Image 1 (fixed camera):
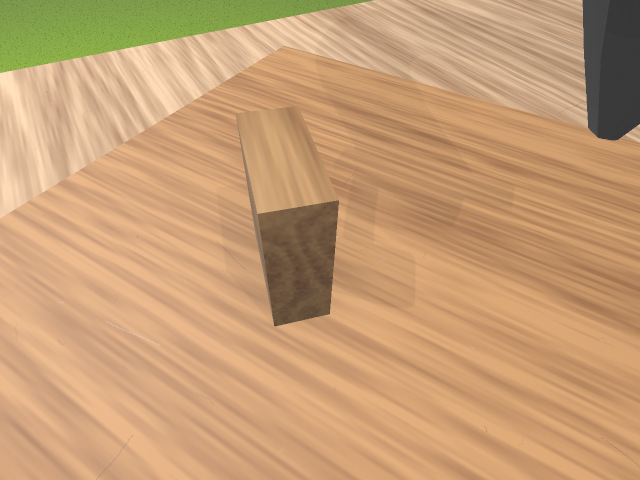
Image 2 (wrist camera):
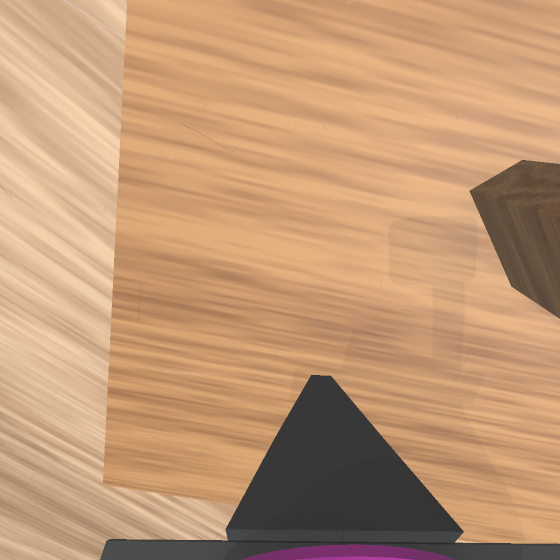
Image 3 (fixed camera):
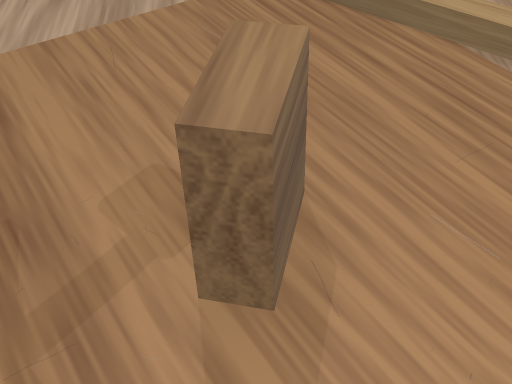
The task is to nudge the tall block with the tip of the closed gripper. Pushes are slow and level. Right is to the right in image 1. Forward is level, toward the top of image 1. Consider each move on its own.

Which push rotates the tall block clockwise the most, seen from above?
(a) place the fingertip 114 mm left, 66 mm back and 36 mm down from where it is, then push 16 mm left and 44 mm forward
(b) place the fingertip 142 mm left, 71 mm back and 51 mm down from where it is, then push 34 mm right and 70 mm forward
(a)
